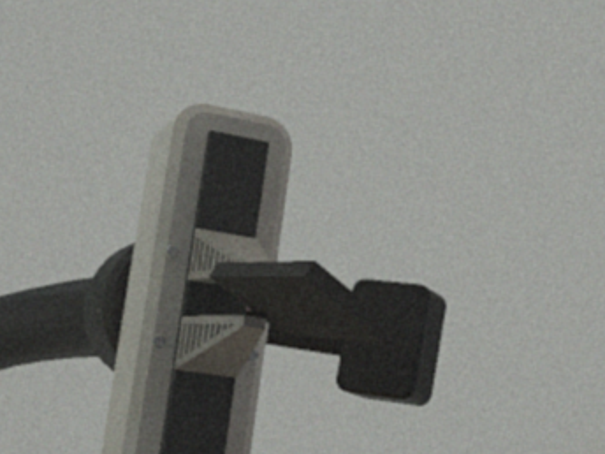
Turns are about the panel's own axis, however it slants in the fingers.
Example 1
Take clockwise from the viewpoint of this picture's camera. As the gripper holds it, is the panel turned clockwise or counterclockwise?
Clockwise
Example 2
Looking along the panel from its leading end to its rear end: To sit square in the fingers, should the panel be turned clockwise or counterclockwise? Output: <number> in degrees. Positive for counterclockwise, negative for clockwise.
+27
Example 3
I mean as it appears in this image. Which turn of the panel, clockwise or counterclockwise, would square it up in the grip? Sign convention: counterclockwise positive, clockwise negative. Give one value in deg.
+27
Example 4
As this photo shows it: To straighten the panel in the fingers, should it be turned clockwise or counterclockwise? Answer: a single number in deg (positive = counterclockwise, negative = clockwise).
+27
